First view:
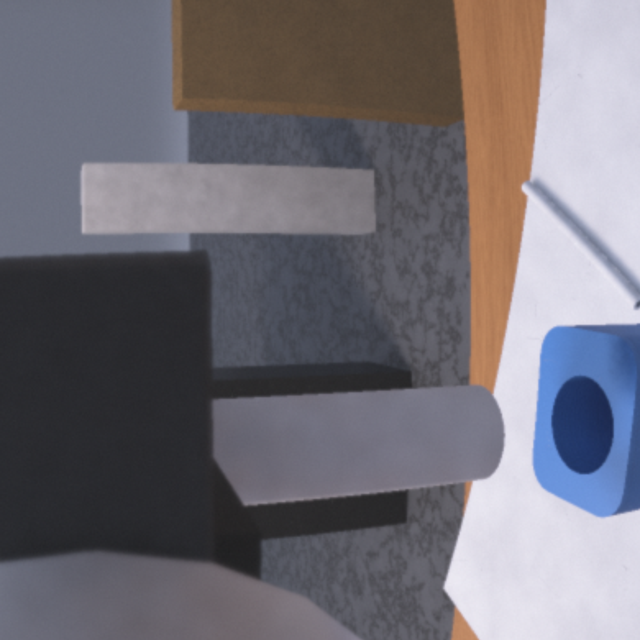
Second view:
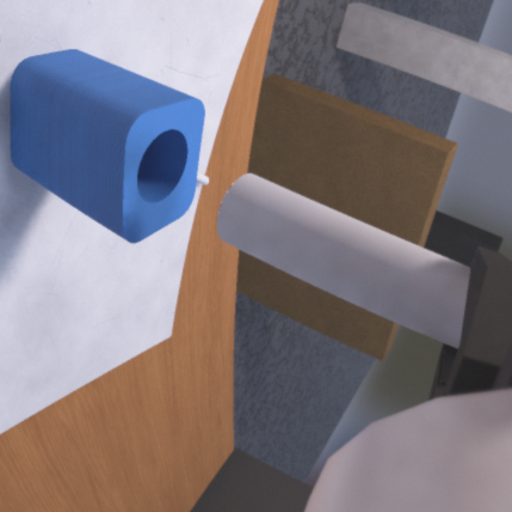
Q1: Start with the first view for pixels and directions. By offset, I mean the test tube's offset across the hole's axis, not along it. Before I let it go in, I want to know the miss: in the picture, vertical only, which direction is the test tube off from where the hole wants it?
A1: Up
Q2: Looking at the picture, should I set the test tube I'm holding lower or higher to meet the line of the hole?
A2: lower
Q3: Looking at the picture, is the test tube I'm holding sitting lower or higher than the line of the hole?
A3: higher
